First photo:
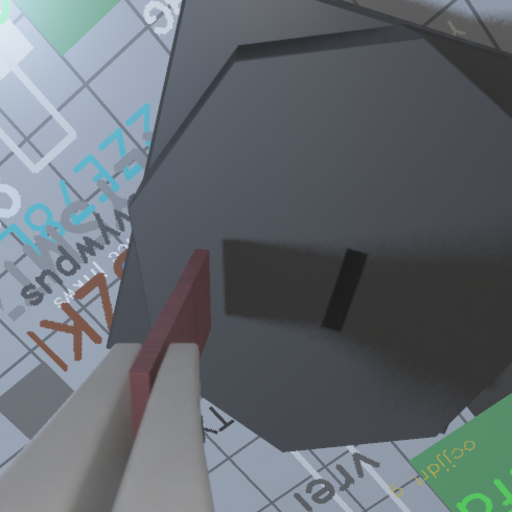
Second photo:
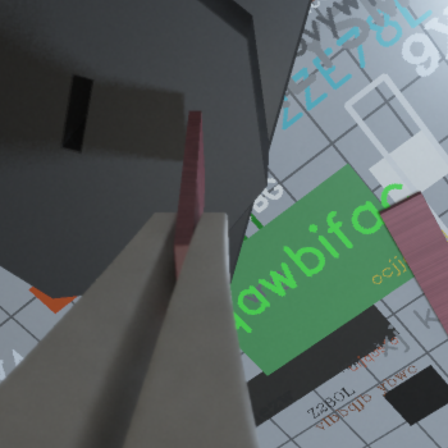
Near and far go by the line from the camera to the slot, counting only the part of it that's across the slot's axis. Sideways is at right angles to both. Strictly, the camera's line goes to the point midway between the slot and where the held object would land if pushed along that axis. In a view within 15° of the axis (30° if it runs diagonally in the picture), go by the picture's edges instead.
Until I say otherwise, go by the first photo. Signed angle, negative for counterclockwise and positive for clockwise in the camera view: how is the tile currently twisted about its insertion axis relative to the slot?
-16°
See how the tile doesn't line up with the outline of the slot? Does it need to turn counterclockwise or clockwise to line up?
clockwise
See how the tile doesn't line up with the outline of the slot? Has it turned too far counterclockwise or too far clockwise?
counterclockwise
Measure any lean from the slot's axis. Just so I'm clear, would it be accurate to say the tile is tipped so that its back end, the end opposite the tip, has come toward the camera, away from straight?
Yes
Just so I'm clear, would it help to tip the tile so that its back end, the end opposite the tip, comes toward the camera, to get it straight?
No
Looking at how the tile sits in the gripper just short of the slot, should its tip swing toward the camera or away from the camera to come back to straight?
Its tip should swing 3° toward the camera.
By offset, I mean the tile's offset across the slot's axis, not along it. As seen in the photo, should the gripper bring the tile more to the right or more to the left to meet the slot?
It should bring it more to the right.
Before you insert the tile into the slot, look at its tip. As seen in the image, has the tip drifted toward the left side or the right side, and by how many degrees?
The right side, 4 degrees
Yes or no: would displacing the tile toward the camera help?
No
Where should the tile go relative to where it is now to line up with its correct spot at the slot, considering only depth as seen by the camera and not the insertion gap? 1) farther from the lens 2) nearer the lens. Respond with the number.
1
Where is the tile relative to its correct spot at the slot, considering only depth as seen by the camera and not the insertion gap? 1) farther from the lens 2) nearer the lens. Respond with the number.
2
